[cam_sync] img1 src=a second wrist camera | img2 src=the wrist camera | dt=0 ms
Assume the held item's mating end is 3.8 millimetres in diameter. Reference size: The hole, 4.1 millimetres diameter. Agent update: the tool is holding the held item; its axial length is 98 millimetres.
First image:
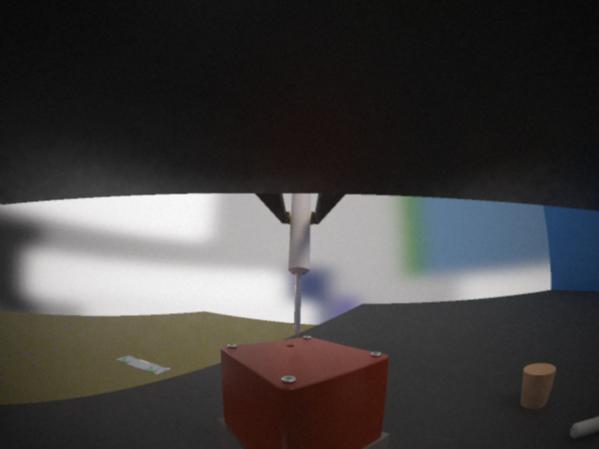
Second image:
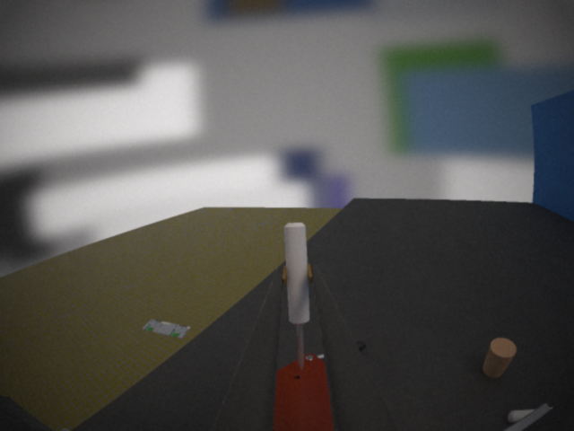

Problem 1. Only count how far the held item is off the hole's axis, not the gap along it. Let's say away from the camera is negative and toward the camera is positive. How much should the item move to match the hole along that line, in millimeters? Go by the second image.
+2.5 mm

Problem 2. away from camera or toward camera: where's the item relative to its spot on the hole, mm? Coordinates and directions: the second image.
away from camera, 2.5 mm

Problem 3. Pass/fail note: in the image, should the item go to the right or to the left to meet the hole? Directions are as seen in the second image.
To the left

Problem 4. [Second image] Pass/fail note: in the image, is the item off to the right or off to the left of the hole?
Off to the right

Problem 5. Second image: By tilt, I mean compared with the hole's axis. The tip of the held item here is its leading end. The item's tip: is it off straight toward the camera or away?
Toward, by 13°.

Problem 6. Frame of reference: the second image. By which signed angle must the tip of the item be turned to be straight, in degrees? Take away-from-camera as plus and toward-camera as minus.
+13°
